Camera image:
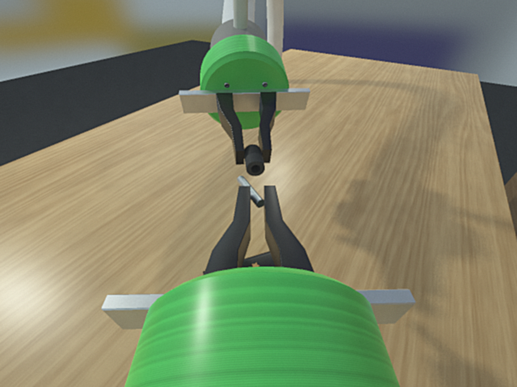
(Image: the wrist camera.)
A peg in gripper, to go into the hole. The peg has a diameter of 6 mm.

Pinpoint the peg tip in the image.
(240, 179)
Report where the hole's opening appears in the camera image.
(255, 169)
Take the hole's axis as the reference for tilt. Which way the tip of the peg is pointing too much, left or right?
It points too much to the left.
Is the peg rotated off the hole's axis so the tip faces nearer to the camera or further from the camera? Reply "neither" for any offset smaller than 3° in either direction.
further
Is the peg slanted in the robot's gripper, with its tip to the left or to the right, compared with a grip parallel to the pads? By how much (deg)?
22.8° left
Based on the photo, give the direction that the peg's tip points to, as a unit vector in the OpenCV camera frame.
[-0.41, -0.48, 0.78]
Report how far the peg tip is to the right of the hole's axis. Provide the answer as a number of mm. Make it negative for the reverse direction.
-12.0
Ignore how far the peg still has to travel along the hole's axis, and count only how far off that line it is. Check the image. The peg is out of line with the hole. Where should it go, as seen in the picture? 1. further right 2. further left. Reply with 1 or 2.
1
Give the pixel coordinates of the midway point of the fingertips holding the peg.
(257, 195)
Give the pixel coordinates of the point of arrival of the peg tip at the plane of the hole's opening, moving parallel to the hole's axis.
(239, 171)
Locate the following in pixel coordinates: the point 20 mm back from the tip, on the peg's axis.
(251, 192)
